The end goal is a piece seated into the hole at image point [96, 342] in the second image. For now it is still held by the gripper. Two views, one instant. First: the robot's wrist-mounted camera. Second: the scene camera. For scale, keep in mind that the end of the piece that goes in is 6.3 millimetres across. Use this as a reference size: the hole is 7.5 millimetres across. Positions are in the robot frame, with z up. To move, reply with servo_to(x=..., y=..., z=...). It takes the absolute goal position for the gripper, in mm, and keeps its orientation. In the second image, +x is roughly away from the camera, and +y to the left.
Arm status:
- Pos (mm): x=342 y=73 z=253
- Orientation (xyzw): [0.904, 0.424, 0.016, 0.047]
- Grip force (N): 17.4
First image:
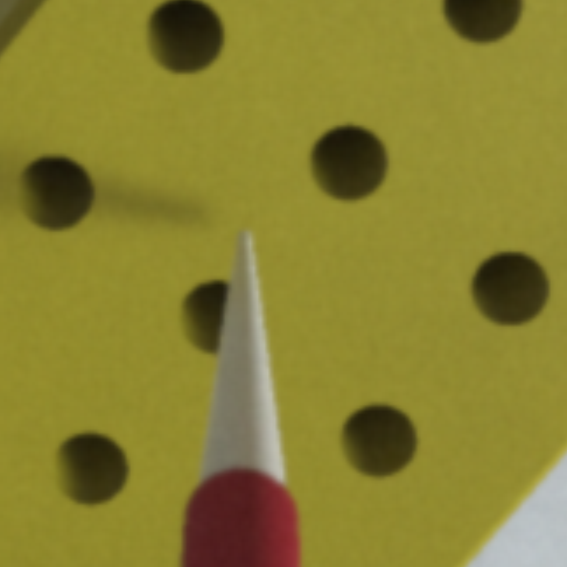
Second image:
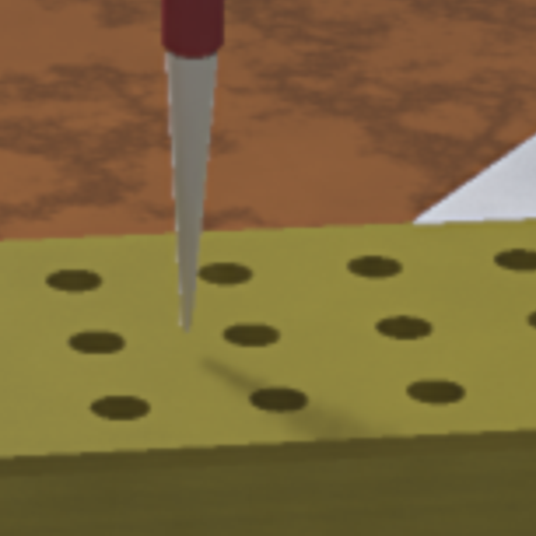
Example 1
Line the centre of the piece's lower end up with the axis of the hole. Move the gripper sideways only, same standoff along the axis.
servo_to(x=344, y=84, z=253)
